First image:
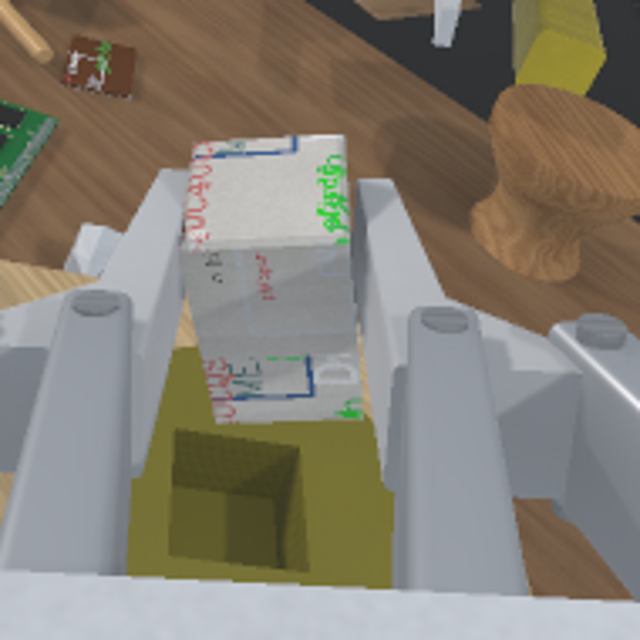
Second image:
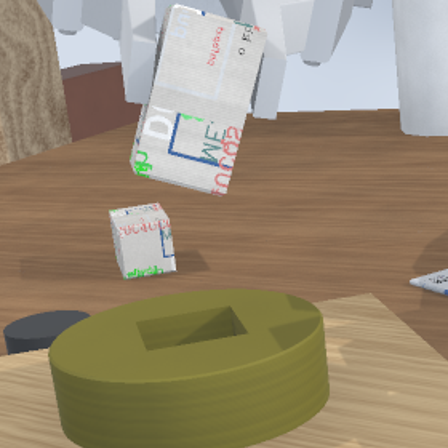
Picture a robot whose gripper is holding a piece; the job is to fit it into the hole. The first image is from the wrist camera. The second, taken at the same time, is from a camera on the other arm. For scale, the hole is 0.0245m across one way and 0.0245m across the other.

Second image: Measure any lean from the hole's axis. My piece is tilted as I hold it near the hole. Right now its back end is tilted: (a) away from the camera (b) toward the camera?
a
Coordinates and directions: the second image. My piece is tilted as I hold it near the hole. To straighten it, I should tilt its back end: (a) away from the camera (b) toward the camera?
b
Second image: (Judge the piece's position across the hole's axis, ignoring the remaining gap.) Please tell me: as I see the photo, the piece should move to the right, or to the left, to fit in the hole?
To the left
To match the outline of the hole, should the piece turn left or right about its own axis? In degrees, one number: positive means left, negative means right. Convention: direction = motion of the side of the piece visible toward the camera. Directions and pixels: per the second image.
-4.1
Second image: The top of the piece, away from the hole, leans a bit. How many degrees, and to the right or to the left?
22.0° to the right
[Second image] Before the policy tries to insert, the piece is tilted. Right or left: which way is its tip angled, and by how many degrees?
Left, 22.0 degrees
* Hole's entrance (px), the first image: x=238, y=497
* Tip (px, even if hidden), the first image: x=291, y=364
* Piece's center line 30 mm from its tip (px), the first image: x=270, y=224
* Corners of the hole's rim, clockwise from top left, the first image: x=174, y=428, x=300, y=446, x=309, y=573, x=167, y=556
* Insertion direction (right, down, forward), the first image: [-0.28, 0.81, 0.52]
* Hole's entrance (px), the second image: x=190, y=327
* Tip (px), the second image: x=175, y=180
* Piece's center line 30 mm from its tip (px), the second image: x=207, y=49
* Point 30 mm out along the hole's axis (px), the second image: x=173, y=206
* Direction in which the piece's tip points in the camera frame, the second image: [-0.25, 0.92, 0.28]
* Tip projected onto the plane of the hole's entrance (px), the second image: x=195, y=326
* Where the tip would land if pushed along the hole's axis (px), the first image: x=231, y=497
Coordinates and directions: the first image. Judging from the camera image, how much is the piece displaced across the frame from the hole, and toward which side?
1.1 mm toward the left
